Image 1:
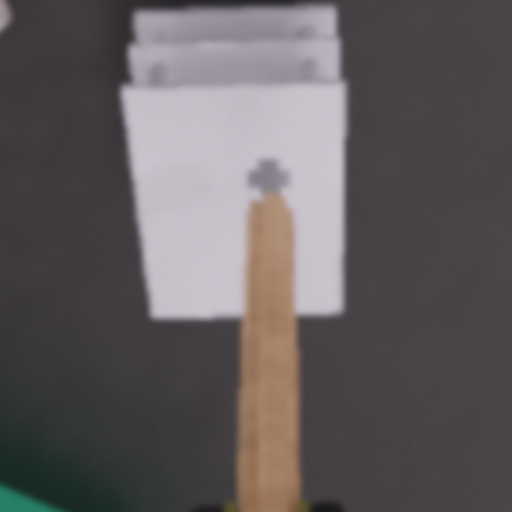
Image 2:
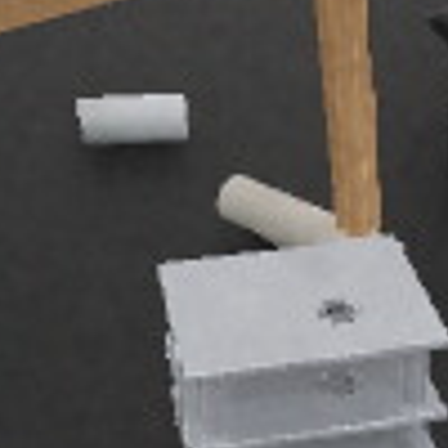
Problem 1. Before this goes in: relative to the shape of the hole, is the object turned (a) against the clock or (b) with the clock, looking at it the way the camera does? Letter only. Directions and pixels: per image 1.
b
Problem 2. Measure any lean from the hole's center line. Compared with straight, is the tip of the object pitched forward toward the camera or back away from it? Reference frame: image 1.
The tip is pitched forward toward the camera.
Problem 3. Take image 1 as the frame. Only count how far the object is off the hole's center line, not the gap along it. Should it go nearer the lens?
No
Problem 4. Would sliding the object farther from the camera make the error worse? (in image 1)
No
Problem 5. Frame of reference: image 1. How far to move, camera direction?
4.0 mm away from the camera.
